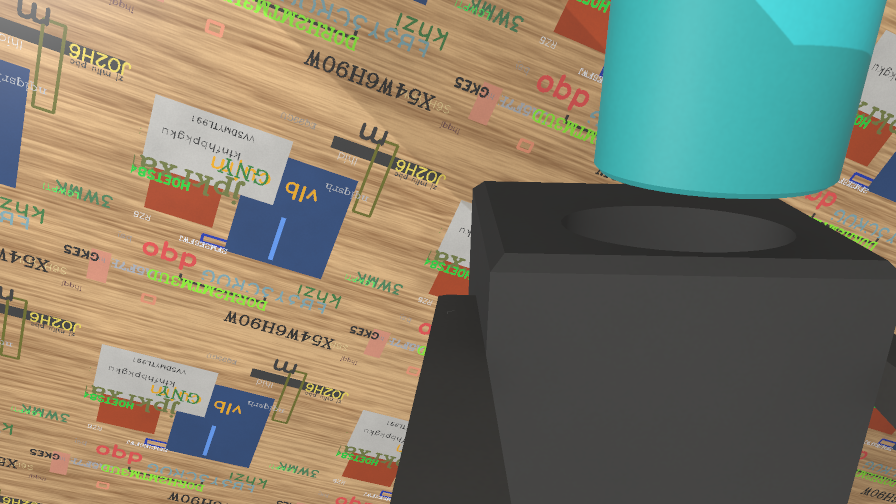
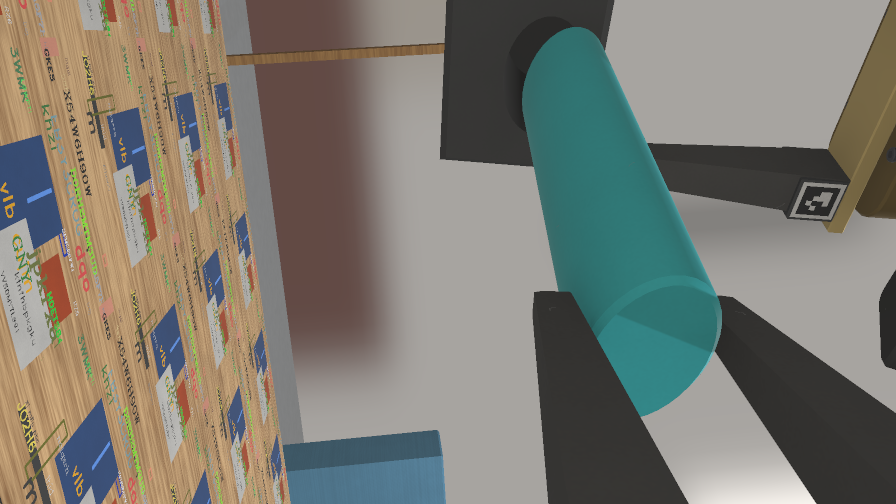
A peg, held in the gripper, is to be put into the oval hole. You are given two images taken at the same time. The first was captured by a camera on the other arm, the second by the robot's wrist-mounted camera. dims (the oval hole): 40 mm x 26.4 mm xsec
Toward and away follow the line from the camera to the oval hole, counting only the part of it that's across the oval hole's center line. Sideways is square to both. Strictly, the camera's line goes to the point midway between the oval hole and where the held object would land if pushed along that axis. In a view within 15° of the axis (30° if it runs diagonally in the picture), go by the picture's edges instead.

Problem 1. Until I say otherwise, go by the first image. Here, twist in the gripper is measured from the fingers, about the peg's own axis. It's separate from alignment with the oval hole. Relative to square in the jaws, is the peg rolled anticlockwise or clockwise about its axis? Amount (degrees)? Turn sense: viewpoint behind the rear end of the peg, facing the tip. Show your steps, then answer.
Across its tip, its midline runs from (602, 170) to (824, 179)
Square in the fingers, that would run from (604, 174) to (818, 175)
So it's rolled about 6° clockwise
Answer: 6 degrees clockwise
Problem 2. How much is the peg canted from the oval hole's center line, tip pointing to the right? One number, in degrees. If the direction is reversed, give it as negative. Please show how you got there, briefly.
Tip at (711, 174)
20 mm back along its center line: (735, 46)
If it were straight, that would be at (732, 45)
The difference has a component of 2.6 px to the right
At about 7.11 px/mm, that's 2.6 / 7.11 = 0.4 mm
Its rear end leans asin(0.4 / 20) = 1° that way, so its tip points to the left
Answer: -1
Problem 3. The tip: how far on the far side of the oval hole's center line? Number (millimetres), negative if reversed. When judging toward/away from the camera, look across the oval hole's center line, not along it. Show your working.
The first image: tip at (711, 174), oval hole at (676, 226)
The second image: tip at (562, 86), oval hole at (544, 79)
Let g be the gap along the axis, d the offset away from the first image's camera, and s the offset to the right in the first image
s ≈ 4.3 mm
In the first image it looks 9.0 mm out along the axis: 0.96 g + 0.28 d = 9.0
In the second image it looks 5.4 mm across the axis (right is positive): -0.85 d + 0.53 s = 5.4
Solving: g = 10.4 mm, d = -3.7 mm
Answer: -3.7
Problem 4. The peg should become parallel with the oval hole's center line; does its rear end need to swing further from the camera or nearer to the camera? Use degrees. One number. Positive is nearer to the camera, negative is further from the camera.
-5
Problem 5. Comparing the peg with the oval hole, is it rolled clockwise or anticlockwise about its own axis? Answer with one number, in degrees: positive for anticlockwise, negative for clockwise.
-6
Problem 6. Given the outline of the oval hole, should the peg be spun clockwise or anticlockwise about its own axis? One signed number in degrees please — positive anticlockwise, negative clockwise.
6
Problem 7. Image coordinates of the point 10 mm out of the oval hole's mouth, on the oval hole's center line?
(684, 169)
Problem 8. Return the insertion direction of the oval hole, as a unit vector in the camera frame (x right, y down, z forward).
[-0.03, 0.94, 0.34]
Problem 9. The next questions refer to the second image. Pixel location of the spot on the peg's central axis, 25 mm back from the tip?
(575, 126)
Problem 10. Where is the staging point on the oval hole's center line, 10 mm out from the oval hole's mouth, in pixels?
(545, 92)
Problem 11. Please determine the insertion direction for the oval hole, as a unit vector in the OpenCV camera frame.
[0.08, -0.61, 0.79]
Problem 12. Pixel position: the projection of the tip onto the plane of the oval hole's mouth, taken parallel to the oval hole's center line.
(561, 72)
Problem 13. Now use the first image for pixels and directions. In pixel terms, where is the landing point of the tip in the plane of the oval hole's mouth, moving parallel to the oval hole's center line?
(702, 236)
